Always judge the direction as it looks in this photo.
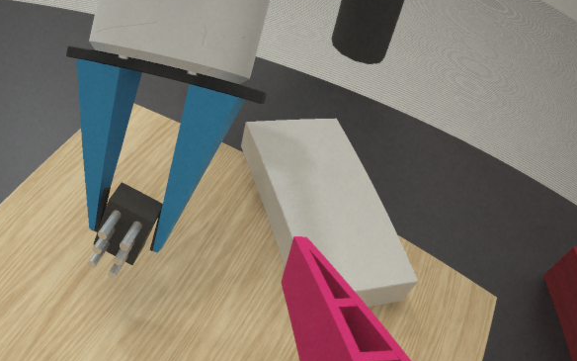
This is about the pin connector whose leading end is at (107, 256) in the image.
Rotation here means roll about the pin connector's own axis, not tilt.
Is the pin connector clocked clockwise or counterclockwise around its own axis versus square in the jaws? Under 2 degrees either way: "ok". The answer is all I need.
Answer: clockwise
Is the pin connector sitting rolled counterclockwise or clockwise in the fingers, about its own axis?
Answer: clockwise
